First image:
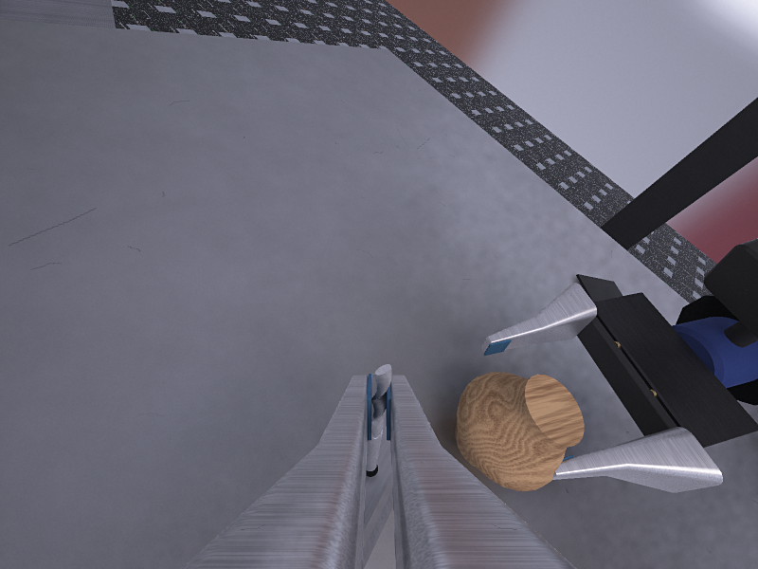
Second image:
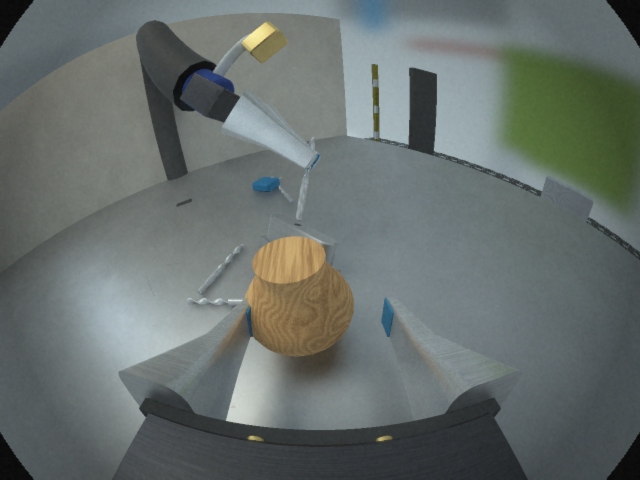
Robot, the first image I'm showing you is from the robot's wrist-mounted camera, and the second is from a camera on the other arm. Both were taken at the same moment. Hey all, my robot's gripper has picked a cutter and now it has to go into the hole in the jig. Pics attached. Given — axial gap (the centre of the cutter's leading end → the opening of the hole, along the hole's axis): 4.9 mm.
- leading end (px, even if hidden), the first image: [370, 464]
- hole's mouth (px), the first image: [370, 468]
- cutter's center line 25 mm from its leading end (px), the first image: [373, 440]
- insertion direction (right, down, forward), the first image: [-0.02, 0.77, 0.63]
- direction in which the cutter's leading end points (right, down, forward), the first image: [-0.07, 0.75, 0.65]
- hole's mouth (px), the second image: [297, 224]
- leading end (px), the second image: [298, 219]
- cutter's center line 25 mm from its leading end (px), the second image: [303, 192]
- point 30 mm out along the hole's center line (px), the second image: [304, 192]
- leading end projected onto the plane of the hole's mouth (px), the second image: [297, 224]
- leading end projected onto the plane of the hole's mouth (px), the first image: [370, 469]
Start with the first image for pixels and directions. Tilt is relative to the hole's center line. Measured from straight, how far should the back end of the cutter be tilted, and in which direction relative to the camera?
2°, away from the camera
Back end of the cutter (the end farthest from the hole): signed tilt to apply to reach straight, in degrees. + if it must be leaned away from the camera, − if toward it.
2°
